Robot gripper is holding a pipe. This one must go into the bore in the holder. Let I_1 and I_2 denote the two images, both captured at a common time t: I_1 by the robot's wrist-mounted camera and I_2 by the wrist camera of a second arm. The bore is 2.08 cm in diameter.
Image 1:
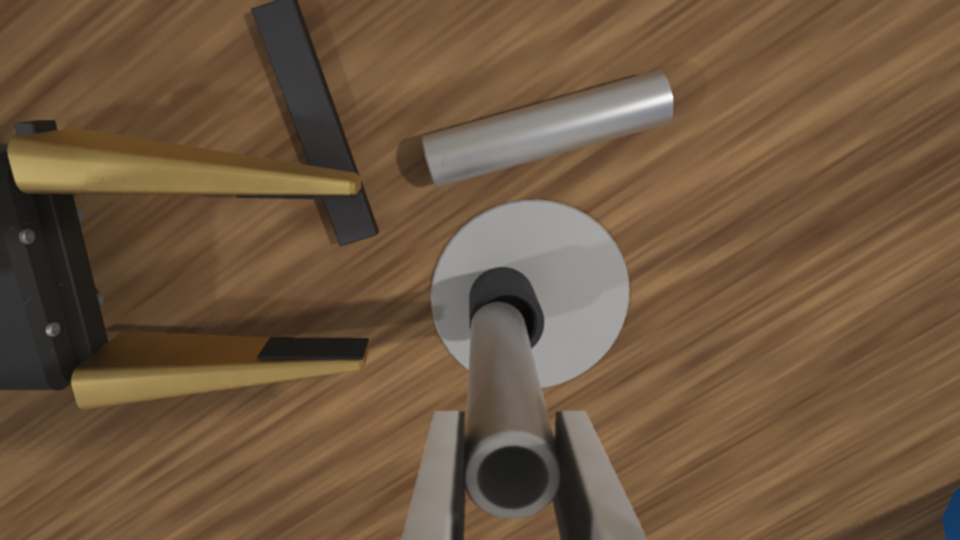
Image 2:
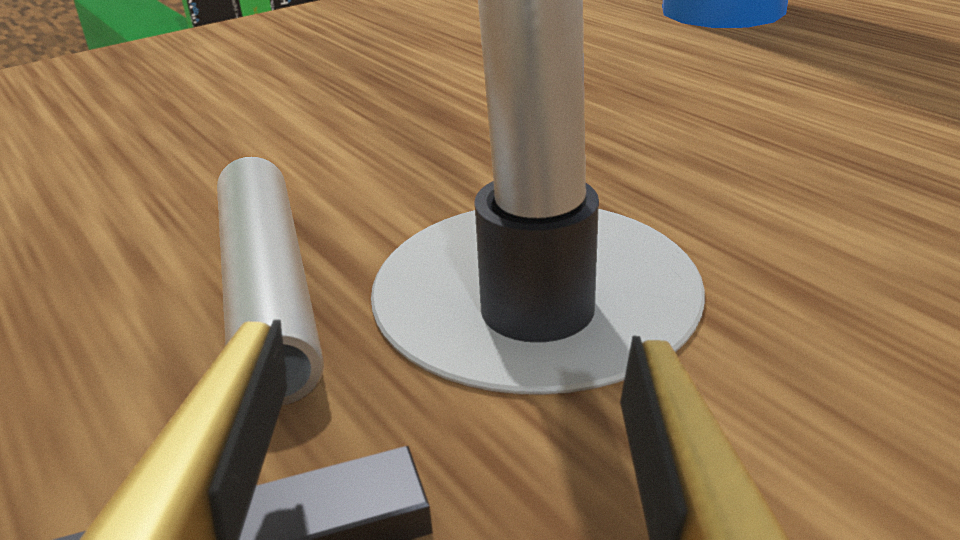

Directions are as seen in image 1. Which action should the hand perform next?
Swing the pipe's rear end 2° to the far side, pivoting on its tip. Shift the pipe 3.7 mm right. Then slide it straight in.
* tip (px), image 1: (497, 328)
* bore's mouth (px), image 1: (507, 323)
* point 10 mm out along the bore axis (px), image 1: (509, 333)
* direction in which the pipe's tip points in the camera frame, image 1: [0.00, -0.22, 0.97]
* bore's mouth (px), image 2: (536, 199)
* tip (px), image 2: (540, 194)
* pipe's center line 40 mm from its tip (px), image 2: (531, 16)
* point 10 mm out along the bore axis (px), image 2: (535, 159)
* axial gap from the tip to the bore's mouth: 3.2 mm
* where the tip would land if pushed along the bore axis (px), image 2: (540, 206)
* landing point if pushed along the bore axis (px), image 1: (497, 325)

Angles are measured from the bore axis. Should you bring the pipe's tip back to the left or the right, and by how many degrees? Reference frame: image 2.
The left, 2°

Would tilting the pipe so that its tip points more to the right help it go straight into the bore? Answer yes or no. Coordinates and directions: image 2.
no

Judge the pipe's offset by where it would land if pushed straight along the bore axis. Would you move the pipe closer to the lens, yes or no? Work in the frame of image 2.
No
